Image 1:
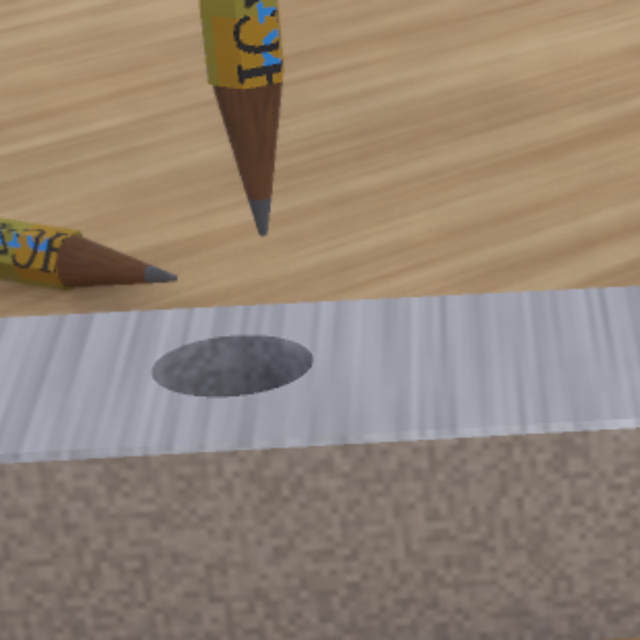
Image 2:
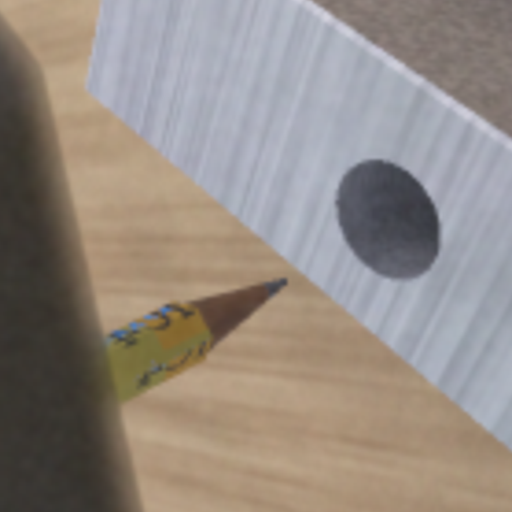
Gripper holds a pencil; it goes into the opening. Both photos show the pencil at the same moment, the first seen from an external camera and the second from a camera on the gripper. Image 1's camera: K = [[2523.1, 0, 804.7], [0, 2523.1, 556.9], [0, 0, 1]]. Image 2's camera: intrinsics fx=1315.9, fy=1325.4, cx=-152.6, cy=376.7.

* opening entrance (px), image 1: (232, 365)
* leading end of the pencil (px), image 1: (263, 234)
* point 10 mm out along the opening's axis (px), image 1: (221, 267)
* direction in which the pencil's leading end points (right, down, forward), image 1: [0.00, 0.89, 0.46]
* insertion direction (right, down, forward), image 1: [0.00, 0.89, 0.46]
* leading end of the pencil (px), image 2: (285, 281)
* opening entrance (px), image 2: (386, 220)
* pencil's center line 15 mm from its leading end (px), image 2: (194, 328)
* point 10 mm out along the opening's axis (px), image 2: (326, 251)
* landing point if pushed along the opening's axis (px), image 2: (345, 250)
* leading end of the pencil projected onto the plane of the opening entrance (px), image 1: (273, 333)
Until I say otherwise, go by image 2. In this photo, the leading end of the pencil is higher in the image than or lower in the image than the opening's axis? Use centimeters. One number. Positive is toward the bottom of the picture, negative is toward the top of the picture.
+0.09
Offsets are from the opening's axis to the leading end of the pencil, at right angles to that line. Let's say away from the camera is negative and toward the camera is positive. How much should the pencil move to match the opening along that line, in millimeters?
+8.4 mm
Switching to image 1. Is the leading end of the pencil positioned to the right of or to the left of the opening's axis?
right
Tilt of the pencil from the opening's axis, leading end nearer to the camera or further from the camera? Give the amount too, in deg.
0 deg
